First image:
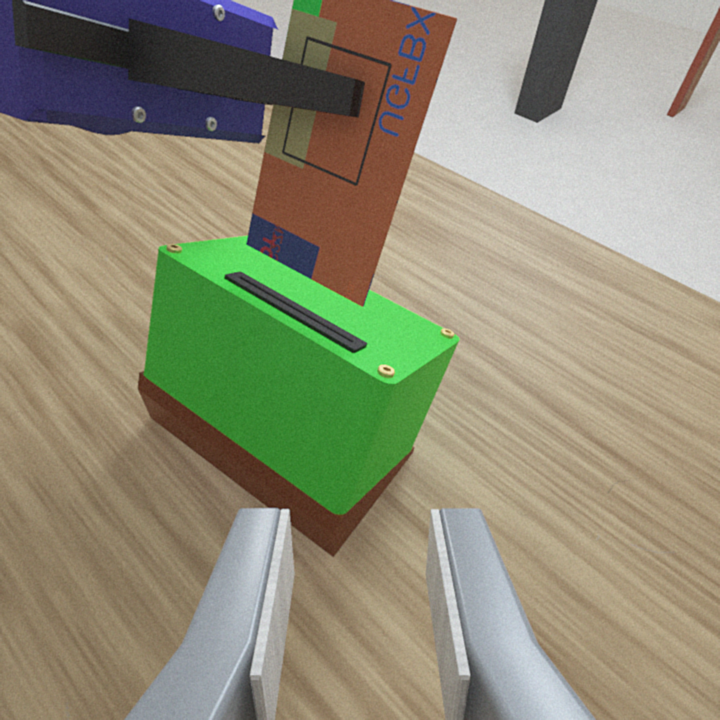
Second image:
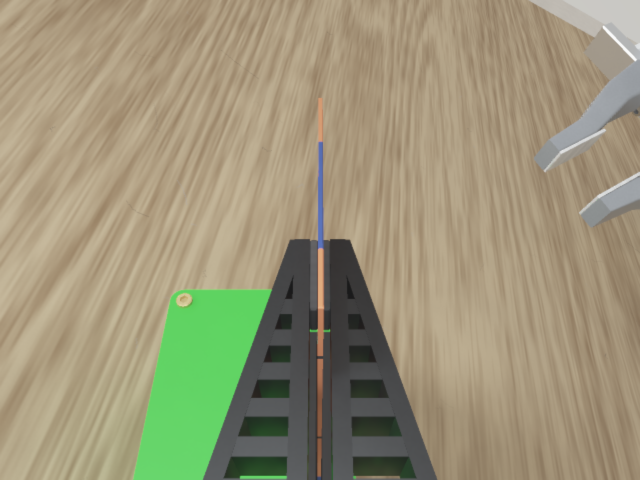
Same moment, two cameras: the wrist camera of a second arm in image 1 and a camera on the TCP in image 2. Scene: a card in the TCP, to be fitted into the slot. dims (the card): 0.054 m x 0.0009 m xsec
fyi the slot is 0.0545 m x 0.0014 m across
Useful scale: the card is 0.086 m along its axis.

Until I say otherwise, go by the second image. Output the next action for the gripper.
It's lined up and straight, so push it straight in.
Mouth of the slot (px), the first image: (293, 307)
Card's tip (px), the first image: (301, 274)
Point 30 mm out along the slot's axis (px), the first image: (313, 230)
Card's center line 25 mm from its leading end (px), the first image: (319, 206)
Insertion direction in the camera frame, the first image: [-0.29, 0.84, 0.46]
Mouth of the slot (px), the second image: (319, 417)
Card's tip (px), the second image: (319, 397)
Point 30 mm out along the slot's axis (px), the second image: (318, 369)
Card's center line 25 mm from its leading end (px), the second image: (319, 354)
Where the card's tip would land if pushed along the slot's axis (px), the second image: (319, 417)
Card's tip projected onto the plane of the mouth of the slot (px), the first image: (293, 307)
